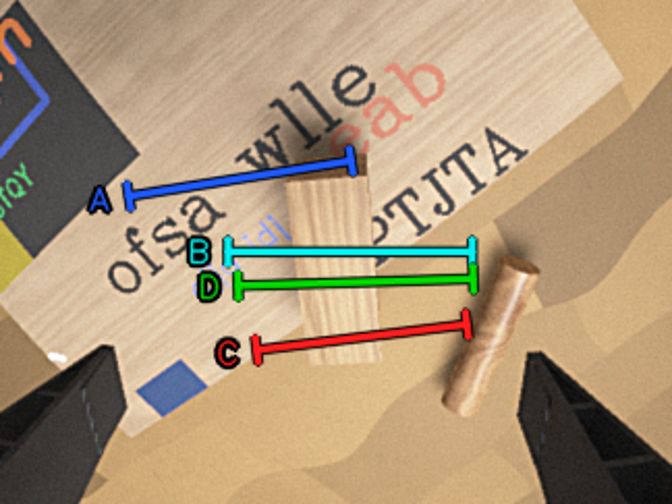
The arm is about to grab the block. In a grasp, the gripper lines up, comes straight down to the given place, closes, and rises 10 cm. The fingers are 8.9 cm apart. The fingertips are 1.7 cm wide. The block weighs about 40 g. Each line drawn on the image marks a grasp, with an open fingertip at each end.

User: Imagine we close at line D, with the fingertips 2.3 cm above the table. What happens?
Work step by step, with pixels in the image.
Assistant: Open fingertips: [238, 285] and [473, 278]
Way in: clear.
The fingers overlap it by 1.1 cm from their tips.
Width at the pads: 2.7 cm
Once gripped, the pads press on it head-on.
Weight: about 40 g
Center of mass: [338, 259], 0.8 cm horizontally from the middle of where it's gripped
The pads can hold that.
Answer: It's held firmly, and lifts cleanly.
